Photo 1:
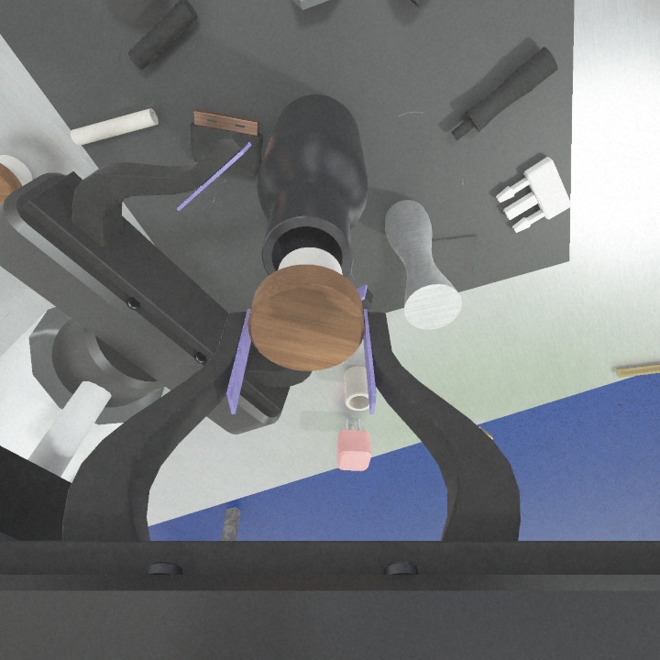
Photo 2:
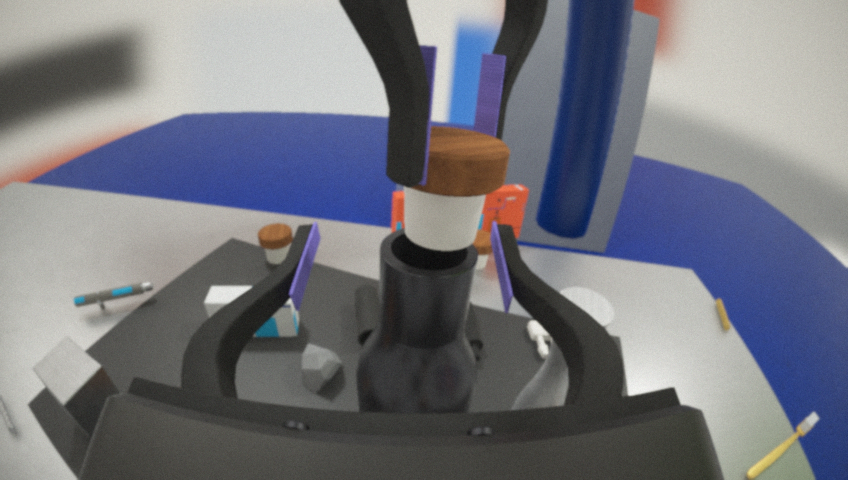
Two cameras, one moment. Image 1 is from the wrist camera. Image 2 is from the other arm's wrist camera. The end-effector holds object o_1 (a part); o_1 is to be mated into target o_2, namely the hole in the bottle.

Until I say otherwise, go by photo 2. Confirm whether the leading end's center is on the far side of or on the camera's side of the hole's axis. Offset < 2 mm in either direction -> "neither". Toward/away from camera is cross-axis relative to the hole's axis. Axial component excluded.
neither
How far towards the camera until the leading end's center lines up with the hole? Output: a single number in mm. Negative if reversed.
-0.4
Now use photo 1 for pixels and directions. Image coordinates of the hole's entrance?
[307, 259]
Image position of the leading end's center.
[310, 275]
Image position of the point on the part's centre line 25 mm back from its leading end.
[307, 322]
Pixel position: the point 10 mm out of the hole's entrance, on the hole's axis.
[305, 274]
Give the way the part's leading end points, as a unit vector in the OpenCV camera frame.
[0.00, -0.66, 0.75]
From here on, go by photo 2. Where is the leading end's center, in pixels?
[440, 231]
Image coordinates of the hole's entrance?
[429, 248]
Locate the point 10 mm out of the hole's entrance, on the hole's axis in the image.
[432, 220]
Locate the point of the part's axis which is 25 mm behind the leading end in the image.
[448, 154]
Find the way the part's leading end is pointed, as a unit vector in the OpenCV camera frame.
[-0.08, 0.87, 0.49]
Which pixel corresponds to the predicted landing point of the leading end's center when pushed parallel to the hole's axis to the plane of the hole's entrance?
[438, 250]
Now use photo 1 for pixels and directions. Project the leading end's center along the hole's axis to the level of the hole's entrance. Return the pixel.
[310, 265]
